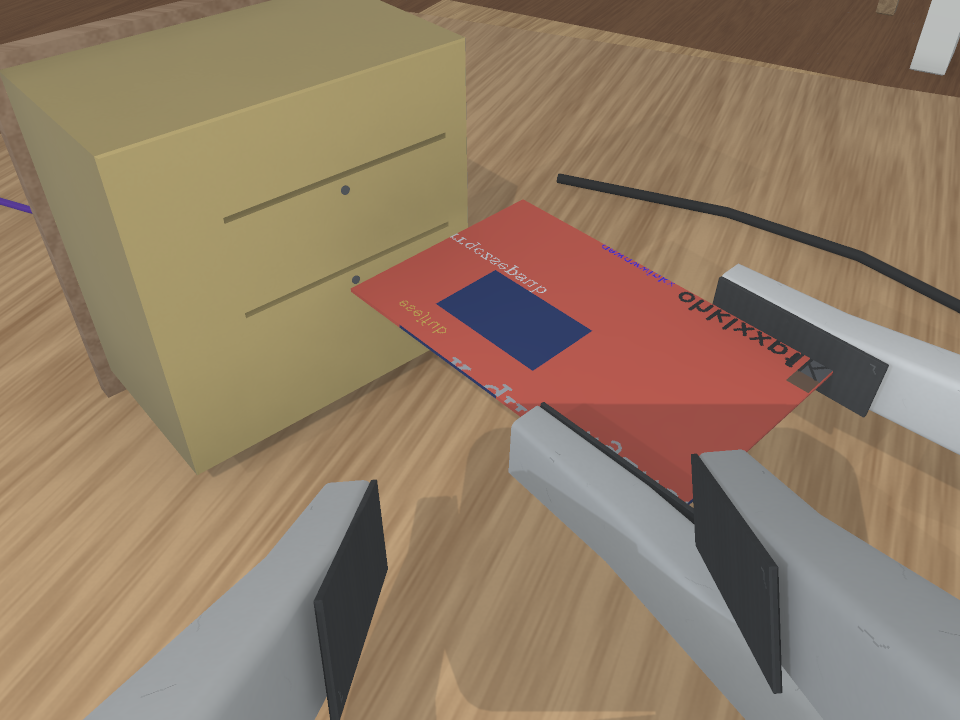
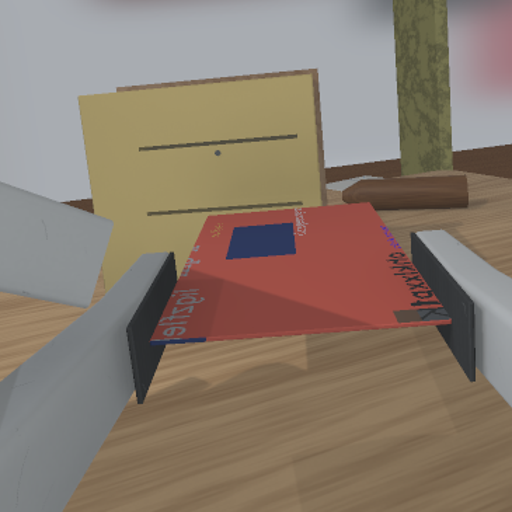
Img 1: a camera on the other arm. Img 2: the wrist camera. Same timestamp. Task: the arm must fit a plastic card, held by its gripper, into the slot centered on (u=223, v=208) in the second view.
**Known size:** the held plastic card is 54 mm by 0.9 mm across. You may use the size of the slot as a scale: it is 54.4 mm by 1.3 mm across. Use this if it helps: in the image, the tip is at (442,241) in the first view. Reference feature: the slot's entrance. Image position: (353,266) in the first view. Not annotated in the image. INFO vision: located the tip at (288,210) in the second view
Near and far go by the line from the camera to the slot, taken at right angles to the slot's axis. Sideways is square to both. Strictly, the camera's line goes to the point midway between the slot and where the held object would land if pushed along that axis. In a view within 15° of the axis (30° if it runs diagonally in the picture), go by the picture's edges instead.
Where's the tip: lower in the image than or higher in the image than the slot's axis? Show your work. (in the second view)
Tip at (288,210), slot at (223,208)
Gap along the axis ≈ 3.7 mm
Pushed straight in, it lands at (288,207)
Its miss has a component of 2.3 px toward the top of the picture
Scale that way ≈ 2.85 px/mm
Offset = 2.3 / 2.85 = 0.8 mm
So: Higher

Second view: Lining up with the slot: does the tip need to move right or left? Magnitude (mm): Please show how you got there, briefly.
Tip at (288,210), slot at (223,208)
Gap along the axis ≈ 3.7 mm
Pushed straight in, it lands at (288,207)
Its miss has a component of 64.9 px right
Scale that way ≈ 2.91 px/mm
Offset = 64.9 / 2.91 = 22.3 mm
So: Left, 22.3 mm

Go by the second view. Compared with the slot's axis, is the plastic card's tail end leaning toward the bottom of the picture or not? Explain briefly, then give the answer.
Tip at (288,210)
50 mm back along its center line: (292,262)
If it were straight, that would be at (281,256)
The difference has a component of 5.8 px toward the bottom of the picture
At about 3.95 px/mm, that's 5.8 / 3.95 = 1.5 mm
Its tail end leans asin(1.5 / 50) = 2° that way, so its tip points toward the top of the picture
So: Yes

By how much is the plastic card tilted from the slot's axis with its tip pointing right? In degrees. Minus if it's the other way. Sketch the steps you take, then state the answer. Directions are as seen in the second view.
Tip at (288,210)
50 mm back along its center line: (292,262)
If it were straight, that would be at (281,256)
The difference has a component of 11.6 px right
At about 4.11 px/mm, that's 11.6 / 4.11 = 2.8 mm
Its tail end leans asin(2.8 / 50) = 3° that way, so its tip points left
So: -3

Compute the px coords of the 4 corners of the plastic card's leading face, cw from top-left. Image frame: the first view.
(355,285), (518,200), (518,203), (355,288)

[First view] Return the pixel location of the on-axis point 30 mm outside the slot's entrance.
(437,330)

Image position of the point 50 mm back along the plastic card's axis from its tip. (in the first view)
(606,345)

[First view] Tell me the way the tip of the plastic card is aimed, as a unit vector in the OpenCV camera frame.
[-0.69, -0.50, 0.52]

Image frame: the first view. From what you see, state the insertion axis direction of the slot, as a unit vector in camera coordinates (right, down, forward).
[-0.65, -0.49, 0.57]

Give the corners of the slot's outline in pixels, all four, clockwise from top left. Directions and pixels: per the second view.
(149,212), (299,201), (299,205), (149,215)

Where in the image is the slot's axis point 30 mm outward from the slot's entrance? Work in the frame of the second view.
(208,231)

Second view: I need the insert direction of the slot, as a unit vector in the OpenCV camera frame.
[0.09, -0.16, 0.98]

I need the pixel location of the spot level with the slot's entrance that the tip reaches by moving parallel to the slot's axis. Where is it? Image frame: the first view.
(432,235)
